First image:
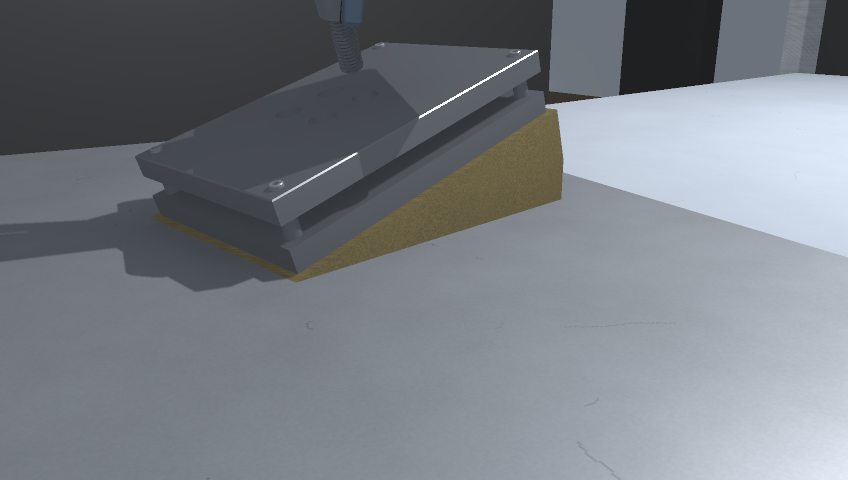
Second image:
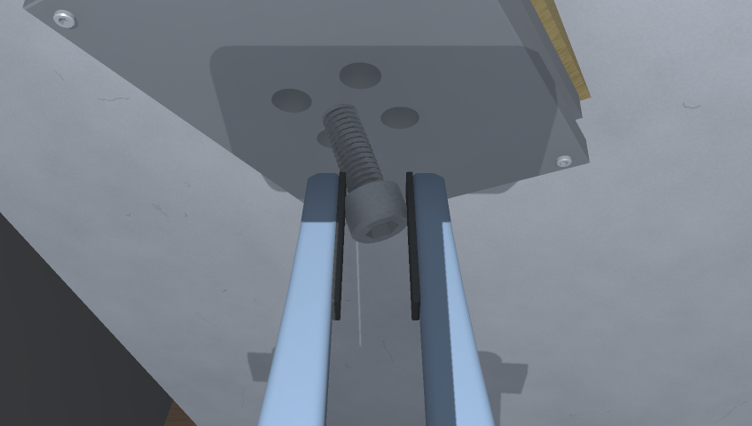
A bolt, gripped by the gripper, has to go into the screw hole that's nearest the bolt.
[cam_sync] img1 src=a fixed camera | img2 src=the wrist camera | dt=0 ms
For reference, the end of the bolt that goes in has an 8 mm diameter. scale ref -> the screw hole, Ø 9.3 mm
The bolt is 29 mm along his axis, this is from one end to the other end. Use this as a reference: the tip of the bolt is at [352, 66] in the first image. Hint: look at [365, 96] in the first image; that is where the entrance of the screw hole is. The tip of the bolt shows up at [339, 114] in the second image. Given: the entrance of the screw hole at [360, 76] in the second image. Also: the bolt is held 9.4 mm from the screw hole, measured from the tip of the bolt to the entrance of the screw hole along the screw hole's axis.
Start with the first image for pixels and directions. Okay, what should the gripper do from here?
Swing the bolt's back end 18.8° farther from the camera, pivoting on its leading end. Shift the bolt 1.7 mm right and 4.3 mm closer to the camera. Then slide it straight in.
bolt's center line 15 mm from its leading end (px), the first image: [342, 26]
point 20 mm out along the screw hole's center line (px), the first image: [349, 36]
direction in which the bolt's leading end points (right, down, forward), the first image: [0.12, 0.66, 0.74]
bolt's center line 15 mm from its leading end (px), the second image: [360, 172]
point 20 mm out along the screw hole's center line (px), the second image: [359, 154]
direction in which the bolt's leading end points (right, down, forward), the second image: [-0.32, -0.85, 0.41]
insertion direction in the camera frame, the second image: [0.00, -0.89, 0.45]
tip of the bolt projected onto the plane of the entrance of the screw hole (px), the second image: [340, 79]
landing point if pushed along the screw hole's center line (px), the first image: [359, 93]
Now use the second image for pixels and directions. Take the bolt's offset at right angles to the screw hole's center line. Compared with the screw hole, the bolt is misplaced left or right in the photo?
Left
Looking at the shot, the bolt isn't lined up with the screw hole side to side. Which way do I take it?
Right
